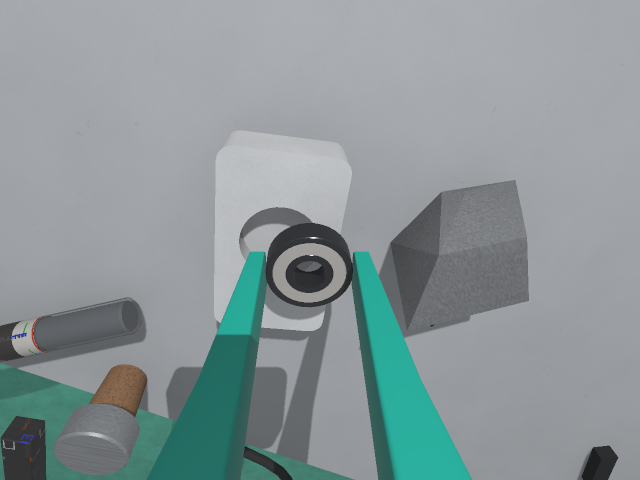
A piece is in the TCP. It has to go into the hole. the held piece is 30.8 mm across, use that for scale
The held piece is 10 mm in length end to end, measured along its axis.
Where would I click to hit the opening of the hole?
(279,244)

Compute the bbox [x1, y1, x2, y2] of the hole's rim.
[239, 207, 320, 277]

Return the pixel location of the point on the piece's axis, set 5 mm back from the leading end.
(309,266)

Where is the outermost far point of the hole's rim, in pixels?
(280,277)

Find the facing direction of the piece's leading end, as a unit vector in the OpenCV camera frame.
[-0.03, -0.53, 0.85]

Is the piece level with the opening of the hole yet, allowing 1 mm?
no

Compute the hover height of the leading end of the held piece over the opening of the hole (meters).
0.0073 m

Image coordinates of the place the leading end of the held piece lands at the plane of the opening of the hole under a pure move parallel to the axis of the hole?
(308,248)

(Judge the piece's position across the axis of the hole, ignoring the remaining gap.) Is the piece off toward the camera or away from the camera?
away from the camera

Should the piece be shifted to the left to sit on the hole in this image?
Yes

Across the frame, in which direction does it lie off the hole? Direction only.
right
